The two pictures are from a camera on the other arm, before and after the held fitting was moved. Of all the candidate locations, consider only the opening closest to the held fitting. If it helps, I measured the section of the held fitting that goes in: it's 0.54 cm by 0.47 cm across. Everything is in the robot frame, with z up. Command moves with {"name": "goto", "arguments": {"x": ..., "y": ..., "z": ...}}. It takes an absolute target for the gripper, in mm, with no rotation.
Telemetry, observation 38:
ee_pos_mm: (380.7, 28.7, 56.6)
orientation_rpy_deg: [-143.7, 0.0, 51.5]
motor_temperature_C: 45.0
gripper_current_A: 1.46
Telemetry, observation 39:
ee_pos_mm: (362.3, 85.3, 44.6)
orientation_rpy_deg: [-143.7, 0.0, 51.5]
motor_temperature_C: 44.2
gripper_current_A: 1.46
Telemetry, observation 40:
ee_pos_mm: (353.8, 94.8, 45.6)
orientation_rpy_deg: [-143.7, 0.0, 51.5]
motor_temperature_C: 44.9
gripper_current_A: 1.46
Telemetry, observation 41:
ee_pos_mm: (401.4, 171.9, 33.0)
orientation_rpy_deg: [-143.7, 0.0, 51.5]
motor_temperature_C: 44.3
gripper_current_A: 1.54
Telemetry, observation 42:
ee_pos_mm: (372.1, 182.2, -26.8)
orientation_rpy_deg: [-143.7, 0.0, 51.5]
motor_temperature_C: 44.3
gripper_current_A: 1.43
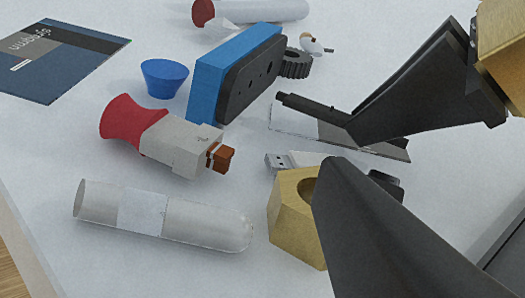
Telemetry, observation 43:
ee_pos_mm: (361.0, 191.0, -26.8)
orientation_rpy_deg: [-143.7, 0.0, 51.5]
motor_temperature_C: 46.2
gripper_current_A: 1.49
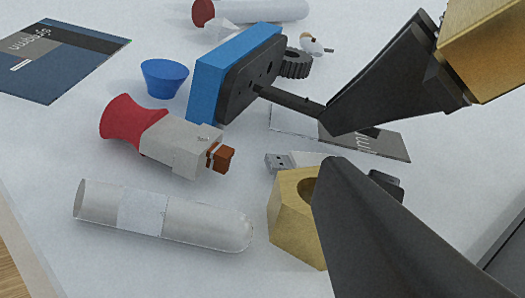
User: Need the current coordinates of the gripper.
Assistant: (361.0, 191.0, -26.8)
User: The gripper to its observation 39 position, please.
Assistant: {"name": "goto", "arguments": {"x": 362.3, "y": 85.3, "z": 44.6}}
